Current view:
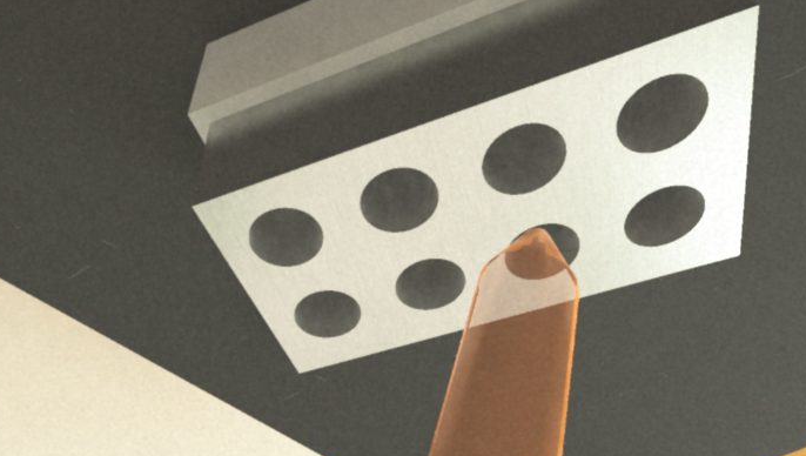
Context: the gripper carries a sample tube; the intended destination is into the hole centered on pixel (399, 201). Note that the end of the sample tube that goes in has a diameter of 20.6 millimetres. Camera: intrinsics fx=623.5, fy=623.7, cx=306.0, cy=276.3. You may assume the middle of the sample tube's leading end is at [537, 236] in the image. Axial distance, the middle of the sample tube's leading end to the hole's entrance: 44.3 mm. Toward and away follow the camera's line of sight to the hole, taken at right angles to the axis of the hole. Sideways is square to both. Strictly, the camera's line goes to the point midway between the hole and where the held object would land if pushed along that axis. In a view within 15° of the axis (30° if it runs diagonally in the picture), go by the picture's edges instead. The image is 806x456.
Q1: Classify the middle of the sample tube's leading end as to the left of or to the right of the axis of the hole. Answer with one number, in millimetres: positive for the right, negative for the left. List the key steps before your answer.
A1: Tip at [537, 236], hole at [399, 201]
Gap along the axis ≈ 44.3 mm
Pushed straight in, it lands at [493, 141]
Its miss has a component of 107.6 px to the right
Scale that way ≈ 3.46 px/mm
Offset = 107.6 / 3.46 = 31.1 mm
=> 31.1

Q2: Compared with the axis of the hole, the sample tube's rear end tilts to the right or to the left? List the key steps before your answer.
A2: Tip at [537, 236]
50 mm back along its center line: [505, 401]
If it were straight, that would be at [618, 413]
The difference has a component of 105.3 px to the left
At about 5.92 px/mm, that's 105.3 / 5.92 = 17.8 mm
Its rear end leans asin(17.8 / 50) = 21° that way, so its tip points to the right
=> left

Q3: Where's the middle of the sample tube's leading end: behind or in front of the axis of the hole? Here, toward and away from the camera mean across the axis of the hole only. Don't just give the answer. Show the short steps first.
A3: Tip at [537, 236], hole at [399, 201]
Gap along the axis ≈ 44.3 mm
Pushed straight in, it lands at [493, 141]
Its miss has a component of 25.6 px toward the viewer
Scale that way ≈ 2.77 px/mm
Offset = 25.6 / 2.77 = 9.2 mm
=> in front

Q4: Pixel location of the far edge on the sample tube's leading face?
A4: [538, 245]

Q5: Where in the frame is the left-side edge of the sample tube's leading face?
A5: [525, 237]

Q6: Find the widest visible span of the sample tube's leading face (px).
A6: 23 px

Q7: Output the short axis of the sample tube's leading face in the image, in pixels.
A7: 17 px

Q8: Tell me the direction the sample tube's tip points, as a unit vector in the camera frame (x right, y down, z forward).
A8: [0.37, -0.64, 0.68]
